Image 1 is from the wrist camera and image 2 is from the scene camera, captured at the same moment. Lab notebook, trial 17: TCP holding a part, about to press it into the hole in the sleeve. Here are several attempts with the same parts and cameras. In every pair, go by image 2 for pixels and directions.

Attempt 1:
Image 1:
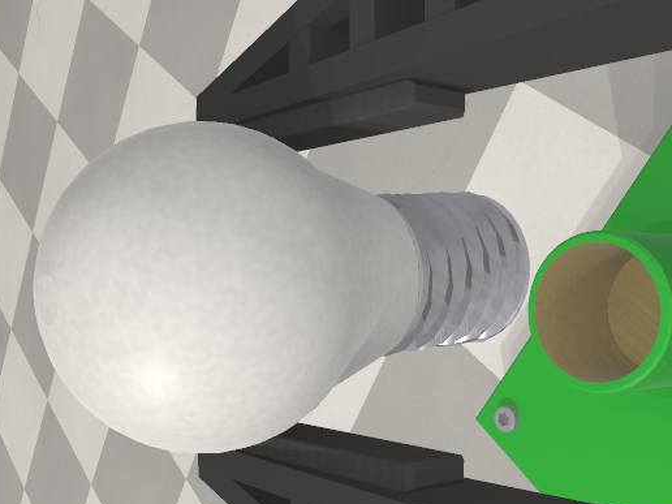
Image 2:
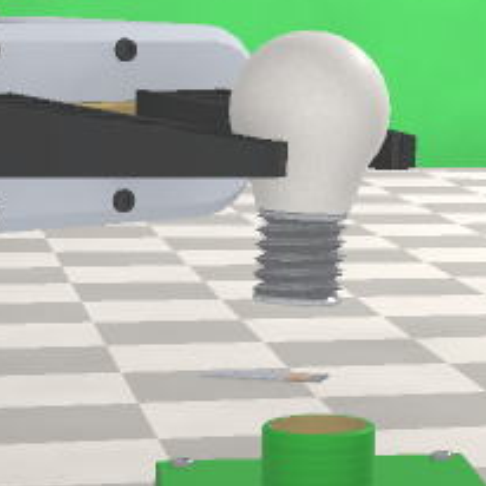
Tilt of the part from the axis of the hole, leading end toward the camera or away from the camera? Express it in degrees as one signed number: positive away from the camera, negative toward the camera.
-2
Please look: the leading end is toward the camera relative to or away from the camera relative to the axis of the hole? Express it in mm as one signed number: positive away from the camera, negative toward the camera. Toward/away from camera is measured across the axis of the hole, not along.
-3
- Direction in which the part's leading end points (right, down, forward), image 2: [-0.07, 1.00, 0.03]
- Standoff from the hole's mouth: 24 mm

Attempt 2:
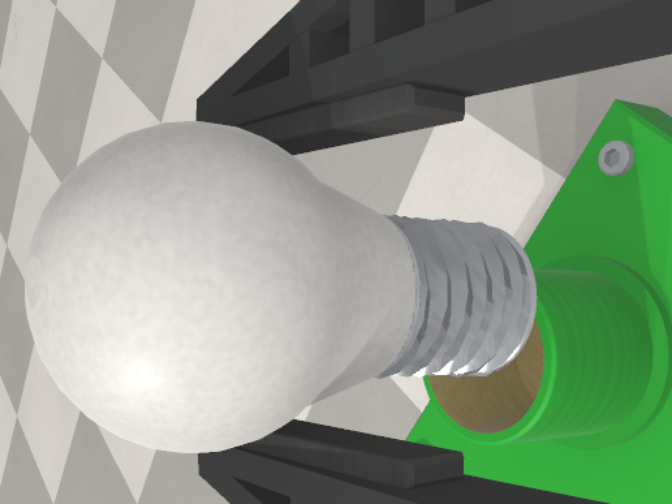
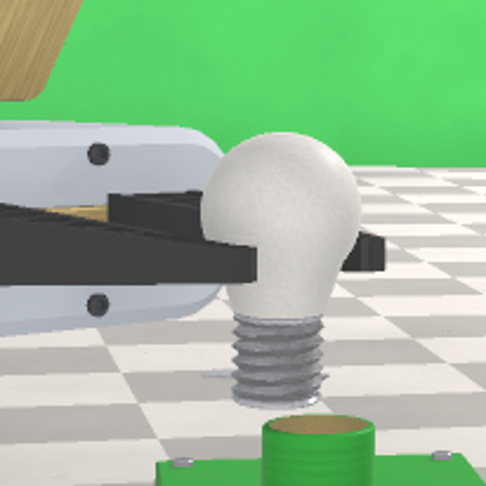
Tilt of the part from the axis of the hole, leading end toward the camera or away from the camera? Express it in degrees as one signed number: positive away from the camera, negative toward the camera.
3
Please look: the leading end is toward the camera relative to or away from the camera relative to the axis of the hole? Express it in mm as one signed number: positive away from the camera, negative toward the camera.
-1
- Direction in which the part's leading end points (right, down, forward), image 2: [-0.05, 0.99, 0.11]
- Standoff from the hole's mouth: 5 mm

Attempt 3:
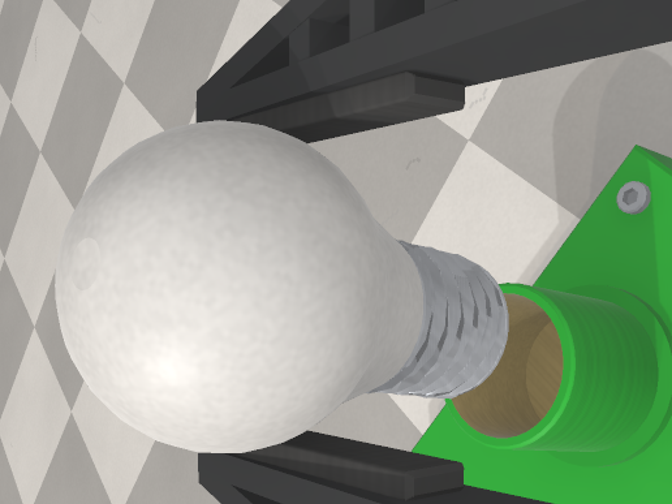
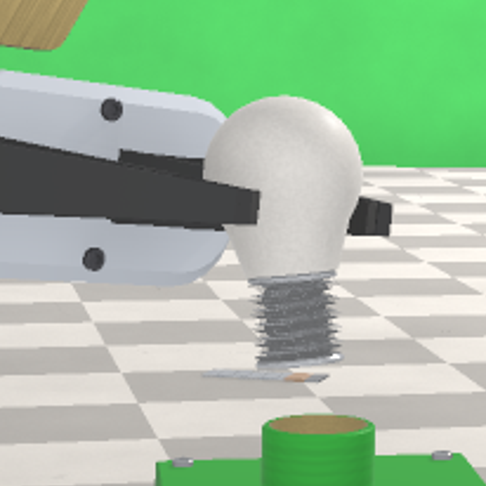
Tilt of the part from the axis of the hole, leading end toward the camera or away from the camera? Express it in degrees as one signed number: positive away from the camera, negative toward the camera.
-6
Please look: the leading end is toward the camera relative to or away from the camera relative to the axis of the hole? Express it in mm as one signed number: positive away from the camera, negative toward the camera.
-2
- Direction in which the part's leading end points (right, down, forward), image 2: [0.09, 1.00, -0.01]
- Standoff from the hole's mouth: 12 mm
